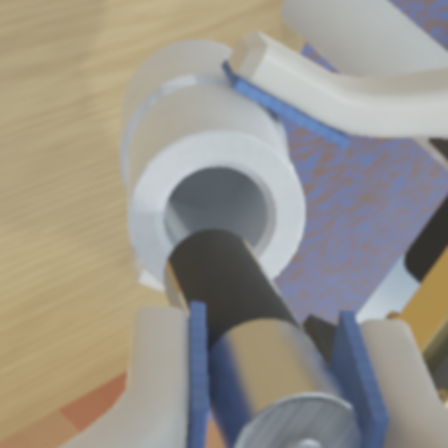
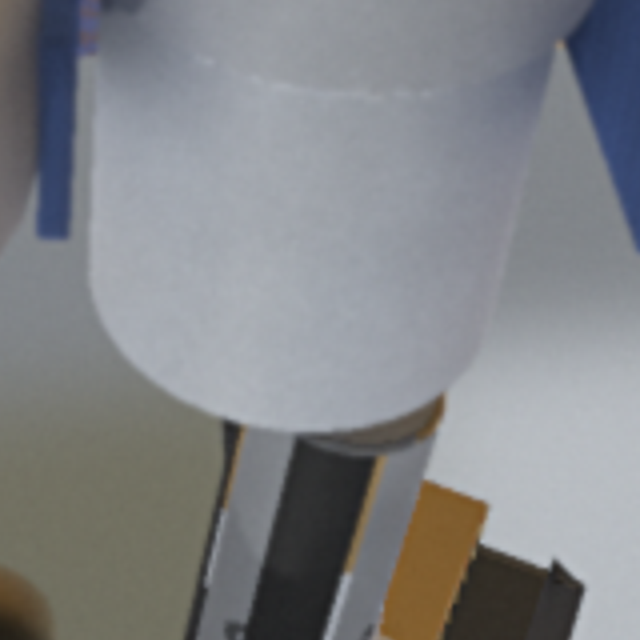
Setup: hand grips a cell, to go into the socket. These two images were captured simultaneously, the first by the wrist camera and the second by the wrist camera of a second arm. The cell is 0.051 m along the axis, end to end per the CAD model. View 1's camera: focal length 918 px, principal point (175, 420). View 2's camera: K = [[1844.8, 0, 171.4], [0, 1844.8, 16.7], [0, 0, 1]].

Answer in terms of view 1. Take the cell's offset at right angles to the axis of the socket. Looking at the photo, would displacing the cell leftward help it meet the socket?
No

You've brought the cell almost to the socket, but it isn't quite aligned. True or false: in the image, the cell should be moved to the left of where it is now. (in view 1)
False

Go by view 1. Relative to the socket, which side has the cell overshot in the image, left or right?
Left

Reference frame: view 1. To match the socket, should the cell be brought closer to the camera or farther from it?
Closer

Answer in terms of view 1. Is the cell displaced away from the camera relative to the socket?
Yes

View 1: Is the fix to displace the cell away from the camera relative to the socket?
No

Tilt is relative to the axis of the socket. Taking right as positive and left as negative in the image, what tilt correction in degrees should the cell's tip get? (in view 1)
7°
